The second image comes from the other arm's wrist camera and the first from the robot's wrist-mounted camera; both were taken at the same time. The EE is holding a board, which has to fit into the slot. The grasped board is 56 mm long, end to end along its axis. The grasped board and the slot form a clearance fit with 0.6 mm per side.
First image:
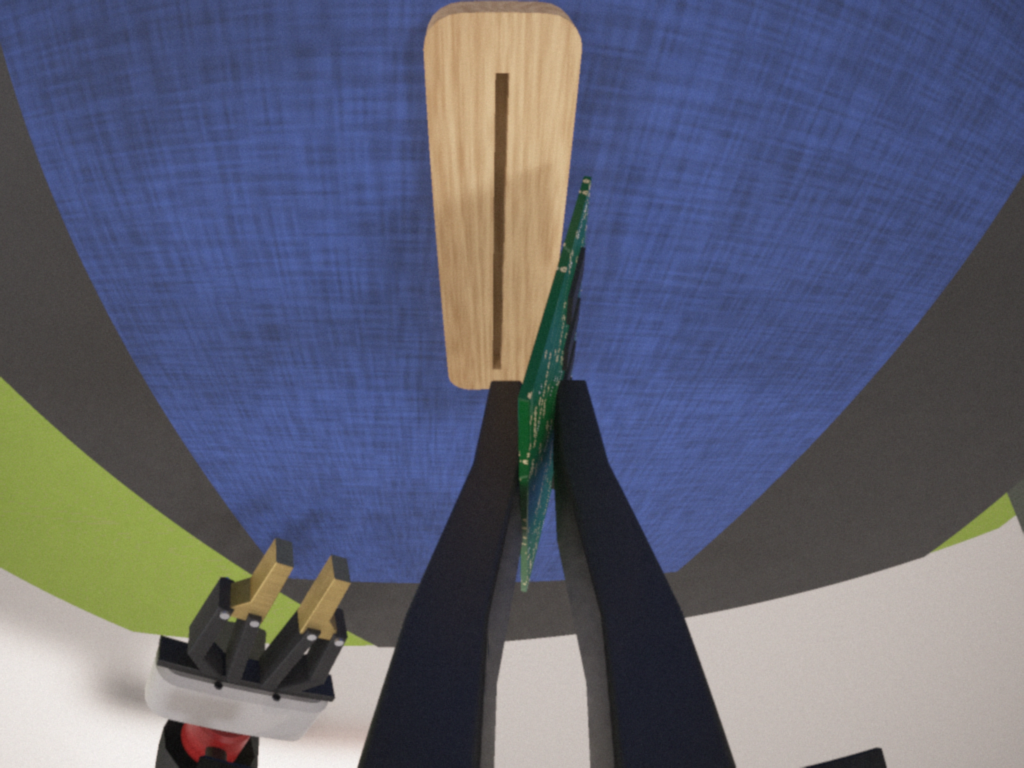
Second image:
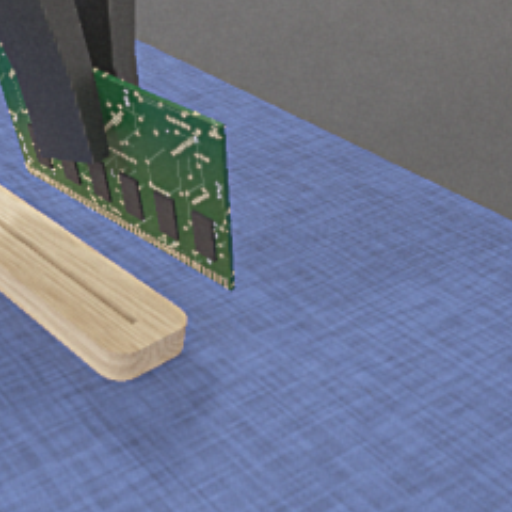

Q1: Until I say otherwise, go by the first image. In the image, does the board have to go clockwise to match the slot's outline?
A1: Yes.

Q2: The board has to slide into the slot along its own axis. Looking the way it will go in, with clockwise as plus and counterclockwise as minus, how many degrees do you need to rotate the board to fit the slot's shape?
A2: +3°

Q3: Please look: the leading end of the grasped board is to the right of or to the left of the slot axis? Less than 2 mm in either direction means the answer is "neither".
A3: Right

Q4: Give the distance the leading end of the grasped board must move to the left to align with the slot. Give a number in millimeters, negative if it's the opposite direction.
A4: +16

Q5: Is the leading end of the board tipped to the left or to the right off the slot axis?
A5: Right

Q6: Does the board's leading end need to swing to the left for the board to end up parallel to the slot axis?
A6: Yes

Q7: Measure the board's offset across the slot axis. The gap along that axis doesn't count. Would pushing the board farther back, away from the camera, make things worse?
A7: Yes
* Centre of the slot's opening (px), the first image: [498, 251]
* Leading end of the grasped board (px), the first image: [574, 330]
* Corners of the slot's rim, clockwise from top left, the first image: [495, 78], [509, 78], [501, 366], [492, 367]
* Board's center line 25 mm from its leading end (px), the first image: [555, 408]
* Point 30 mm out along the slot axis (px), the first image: [506, 341]
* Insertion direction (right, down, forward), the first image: [-0.07, -0.80, 0.60]
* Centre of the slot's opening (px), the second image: [41, 252]
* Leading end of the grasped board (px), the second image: [120, 224]
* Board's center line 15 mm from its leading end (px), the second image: [112, 187]
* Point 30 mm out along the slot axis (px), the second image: [41, 168]
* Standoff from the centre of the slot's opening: 12 mm
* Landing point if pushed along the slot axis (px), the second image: [117, 256]
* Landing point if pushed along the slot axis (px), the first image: [567, 297]

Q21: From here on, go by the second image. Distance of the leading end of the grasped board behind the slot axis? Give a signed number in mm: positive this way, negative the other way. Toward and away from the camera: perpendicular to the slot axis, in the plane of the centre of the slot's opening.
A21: -1

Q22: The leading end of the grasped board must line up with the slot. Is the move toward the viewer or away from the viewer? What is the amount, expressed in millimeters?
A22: Away, 1 mm
